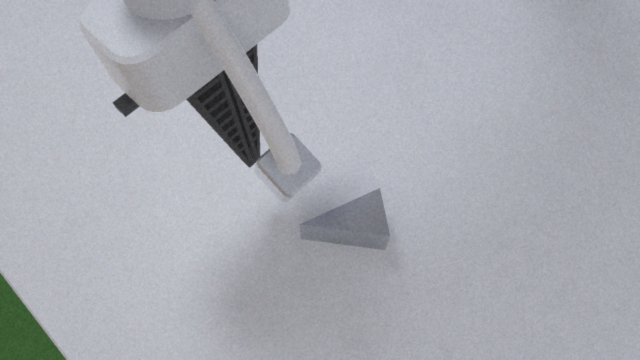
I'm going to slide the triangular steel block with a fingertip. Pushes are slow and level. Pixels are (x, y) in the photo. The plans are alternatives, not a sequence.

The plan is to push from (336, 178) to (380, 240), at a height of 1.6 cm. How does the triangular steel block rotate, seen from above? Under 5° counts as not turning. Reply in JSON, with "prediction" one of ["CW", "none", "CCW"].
{"prediction": "CW"}

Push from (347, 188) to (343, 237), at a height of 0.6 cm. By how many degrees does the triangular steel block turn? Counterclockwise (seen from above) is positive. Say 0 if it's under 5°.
29

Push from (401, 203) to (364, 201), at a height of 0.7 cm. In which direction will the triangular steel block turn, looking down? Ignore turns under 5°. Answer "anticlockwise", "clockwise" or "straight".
anticlockwise

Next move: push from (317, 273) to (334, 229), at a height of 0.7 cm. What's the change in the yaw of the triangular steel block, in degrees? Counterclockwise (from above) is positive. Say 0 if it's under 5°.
-40

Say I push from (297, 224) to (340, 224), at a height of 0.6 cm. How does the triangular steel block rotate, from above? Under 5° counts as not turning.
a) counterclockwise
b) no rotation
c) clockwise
a

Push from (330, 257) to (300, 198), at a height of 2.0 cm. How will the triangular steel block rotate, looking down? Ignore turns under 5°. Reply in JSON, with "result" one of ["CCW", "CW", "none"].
{"result": "CW"}

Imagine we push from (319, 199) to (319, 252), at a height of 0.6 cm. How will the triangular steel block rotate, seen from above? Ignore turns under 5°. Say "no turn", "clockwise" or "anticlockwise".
anticlockwise

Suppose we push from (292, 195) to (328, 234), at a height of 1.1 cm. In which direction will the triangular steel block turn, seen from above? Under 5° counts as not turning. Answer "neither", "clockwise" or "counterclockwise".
counterclockwise

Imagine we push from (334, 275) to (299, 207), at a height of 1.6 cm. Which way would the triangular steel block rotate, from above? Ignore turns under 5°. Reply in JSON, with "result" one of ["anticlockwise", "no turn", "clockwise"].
{"result": "clockwise"}

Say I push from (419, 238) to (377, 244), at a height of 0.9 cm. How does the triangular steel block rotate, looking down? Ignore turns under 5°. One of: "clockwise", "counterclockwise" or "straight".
clockwise
